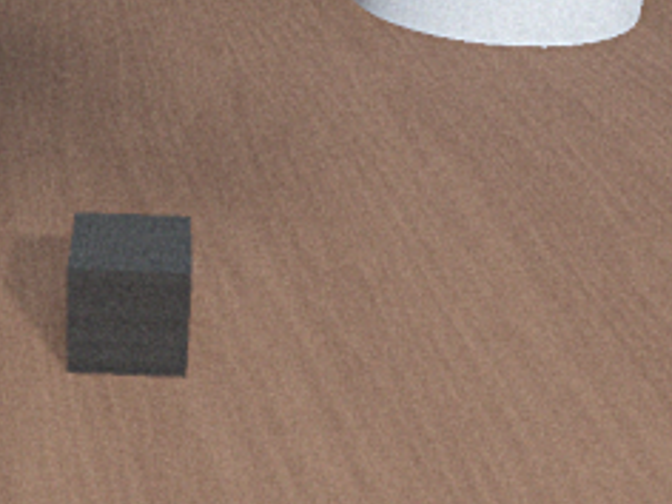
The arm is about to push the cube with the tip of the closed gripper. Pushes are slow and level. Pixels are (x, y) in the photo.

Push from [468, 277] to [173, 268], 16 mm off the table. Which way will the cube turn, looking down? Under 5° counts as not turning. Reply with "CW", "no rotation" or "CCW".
no rotation
